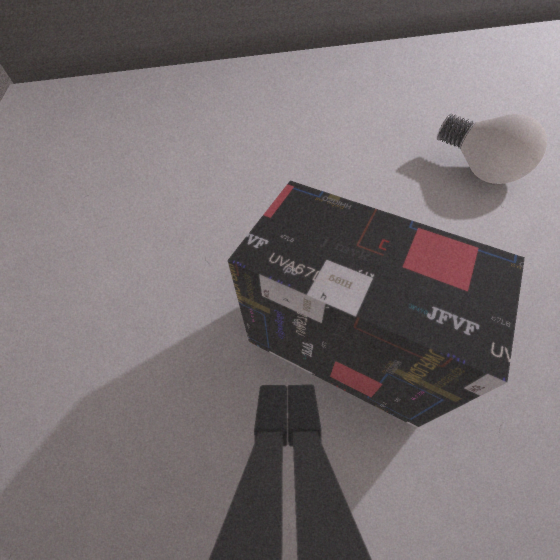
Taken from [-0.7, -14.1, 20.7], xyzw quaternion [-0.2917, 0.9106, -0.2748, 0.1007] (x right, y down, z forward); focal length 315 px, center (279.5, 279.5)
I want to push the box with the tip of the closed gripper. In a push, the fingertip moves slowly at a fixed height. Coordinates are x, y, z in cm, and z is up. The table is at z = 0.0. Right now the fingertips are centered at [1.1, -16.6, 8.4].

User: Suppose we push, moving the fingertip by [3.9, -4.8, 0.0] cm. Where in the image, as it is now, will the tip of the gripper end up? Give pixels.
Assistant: [279, 262]

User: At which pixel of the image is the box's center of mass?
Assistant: [356, 309]

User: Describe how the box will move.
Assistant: It slides, and turns clockwise by about 20° (seen from above).
